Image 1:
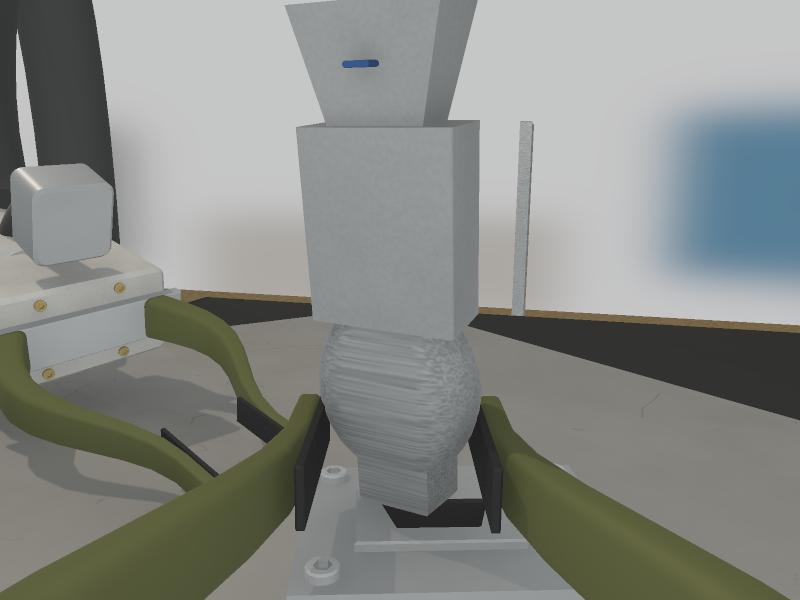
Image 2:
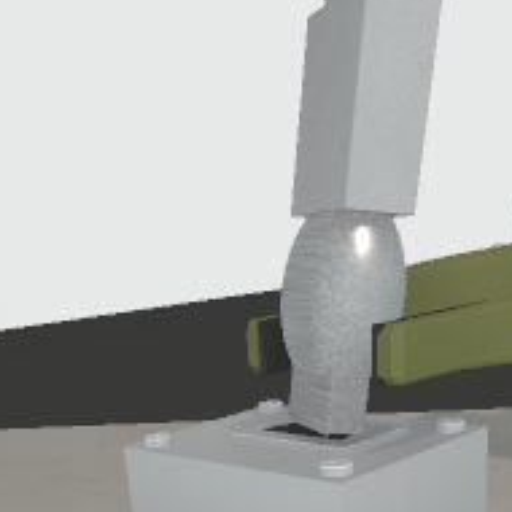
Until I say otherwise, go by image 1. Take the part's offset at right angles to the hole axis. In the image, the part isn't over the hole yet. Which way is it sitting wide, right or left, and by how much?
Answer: Left, 7 mm
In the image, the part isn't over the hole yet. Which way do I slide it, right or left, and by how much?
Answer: Right, 7 mm
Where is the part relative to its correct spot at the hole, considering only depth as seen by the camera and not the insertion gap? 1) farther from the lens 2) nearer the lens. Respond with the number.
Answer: 1
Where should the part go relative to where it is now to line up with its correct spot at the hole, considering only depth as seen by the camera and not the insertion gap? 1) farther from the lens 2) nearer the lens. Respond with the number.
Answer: 2
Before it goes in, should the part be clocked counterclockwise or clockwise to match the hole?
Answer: counterclockwise
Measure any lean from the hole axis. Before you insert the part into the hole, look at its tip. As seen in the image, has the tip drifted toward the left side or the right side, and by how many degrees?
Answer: The right side, 2 degrees
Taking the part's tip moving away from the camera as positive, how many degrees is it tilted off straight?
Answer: 10°
